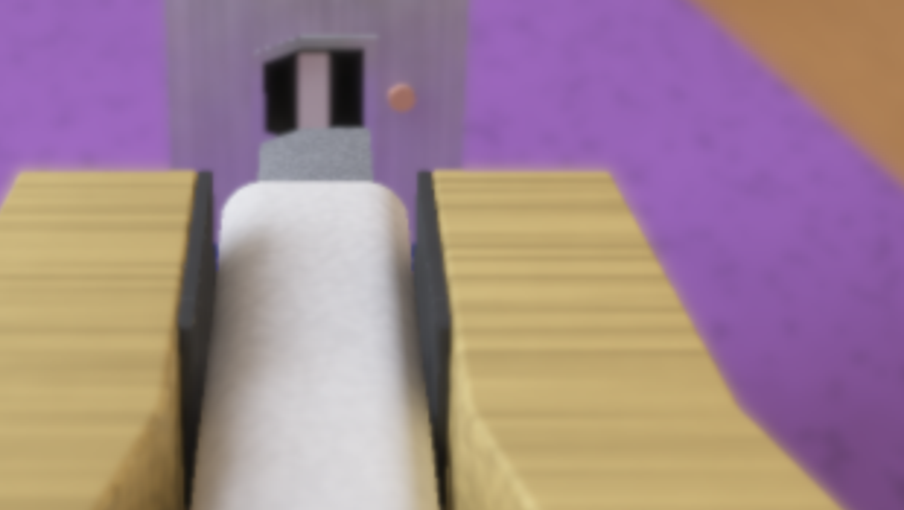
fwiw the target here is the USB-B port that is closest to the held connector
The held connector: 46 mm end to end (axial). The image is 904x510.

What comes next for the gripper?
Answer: It's lined up and straight, so guide it straight in.
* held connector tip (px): [314, 178]
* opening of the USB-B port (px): [313, 97]
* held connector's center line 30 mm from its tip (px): [314, 482]
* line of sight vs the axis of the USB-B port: 27.1°
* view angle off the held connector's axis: 30.0°
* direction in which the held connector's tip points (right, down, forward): [0.00, -0.36, 0.93]
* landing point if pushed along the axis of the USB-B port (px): [314, 98]
